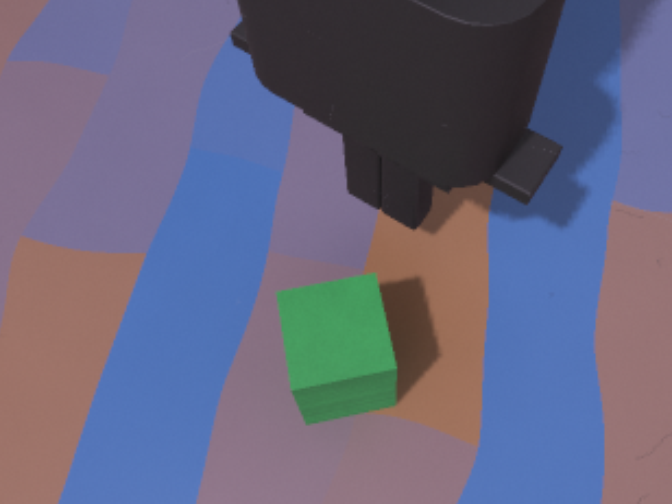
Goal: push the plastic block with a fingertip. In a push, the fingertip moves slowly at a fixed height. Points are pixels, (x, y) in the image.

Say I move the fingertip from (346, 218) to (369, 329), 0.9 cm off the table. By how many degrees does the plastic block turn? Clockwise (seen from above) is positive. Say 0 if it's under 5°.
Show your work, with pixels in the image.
In the image, it goes mostly down.
The center of mass is at (339, 352). Projected to the push's height, it's at (341, 364).
The push's line passes right of the center of mass.
Pushing down, right of the center of mass, turns it clockwise.
Answer: 36
